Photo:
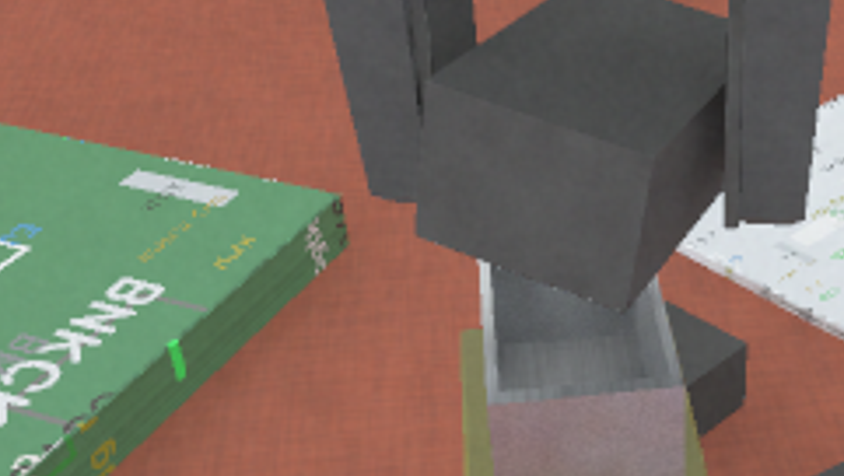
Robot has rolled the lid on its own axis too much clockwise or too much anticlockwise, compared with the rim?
clockwise
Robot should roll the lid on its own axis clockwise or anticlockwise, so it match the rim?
anticlockwise
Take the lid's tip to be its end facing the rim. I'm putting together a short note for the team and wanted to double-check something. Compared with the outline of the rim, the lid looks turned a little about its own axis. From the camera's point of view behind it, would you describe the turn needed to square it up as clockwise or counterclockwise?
Counterclockwise
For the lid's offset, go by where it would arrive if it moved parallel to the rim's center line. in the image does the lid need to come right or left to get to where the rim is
left
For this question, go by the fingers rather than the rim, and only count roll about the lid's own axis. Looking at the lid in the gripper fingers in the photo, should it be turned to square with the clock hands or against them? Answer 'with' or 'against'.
against
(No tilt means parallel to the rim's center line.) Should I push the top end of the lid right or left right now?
Left
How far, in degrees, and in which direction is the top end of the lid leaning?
10° to the right
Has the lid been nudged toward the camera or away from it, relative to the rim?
Away from it
